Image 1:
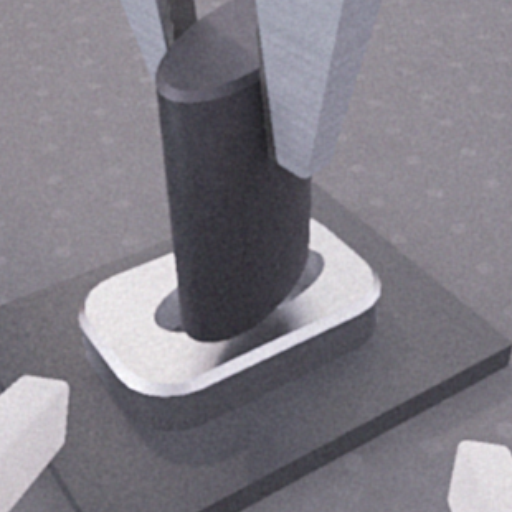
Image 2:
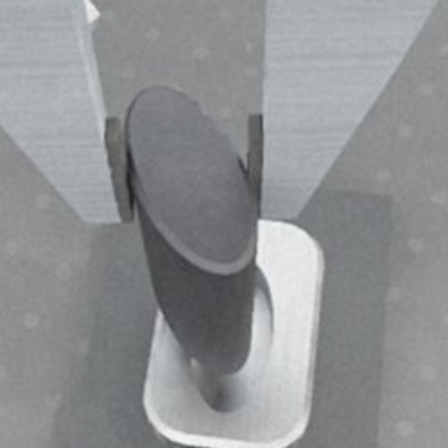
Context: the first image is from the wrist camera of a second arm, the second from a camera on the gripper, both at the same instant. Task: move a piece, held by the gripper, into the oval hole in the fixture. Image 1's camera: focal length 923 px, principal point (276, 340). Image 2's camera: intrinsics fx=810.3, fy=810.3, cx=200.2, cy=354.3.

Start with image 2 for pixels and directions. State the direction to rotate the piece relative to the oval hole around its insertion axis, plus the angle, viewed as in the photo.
clockwise, 30.3°

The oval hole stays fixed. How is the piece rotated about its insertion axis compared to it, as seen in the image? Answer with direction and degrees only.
counterclockwise 30.3 degrees

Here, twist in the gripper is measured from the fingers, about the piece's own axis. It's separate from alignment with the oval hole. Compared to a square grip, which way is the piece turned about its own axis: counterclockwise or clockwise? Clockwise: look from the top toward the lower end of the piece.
Counterclockwise

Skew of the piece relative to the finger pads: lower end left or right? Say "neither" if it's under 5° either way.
neither

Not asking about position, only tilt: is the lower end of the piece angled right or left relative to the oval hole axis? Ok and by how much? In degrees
0.4° right

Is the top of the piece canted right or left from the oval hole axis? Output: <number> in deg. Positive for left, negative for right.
0.4

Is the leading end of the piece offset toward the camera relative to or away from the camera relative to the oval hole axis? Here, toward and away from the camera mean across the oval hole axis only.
Away

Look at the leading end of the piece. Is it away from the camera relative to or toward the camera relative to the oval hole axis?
Away

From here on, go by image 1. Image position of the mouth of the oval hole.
(241, 287)

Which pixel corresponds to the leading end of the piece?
(248, 280)

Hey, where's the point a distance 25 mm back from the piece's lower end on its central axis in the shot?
(244, 175)

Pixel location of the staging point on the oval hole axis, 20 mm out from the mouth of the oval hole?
(238, 211)

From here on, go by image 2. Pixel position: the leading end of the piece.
(199, 298)

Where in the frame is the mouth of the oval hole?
(232, 331)

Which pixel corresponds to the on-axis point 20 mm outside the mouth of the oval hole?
(233, 296)

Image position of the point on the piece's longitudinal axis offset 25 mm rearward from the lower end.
(195, 246)

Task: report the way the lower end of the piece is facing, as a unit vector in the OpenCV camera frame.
[0.03, 0.36, 0.93]

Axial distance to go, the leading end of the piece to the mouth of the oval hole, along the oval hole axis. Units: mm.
9.3 mm

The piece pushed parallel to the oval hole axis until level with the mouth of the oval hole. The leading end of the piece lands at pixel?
(201, 315)

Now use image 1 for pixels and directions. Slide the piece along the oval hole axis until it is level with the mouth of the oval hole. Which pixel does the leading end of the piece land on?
(249, 315)

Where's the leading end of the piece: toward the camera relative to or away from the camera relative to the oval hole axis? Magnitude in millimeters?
8.8 mm toward

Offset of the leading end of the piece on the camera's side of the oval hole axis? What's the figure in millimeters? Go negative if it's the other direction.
8.8
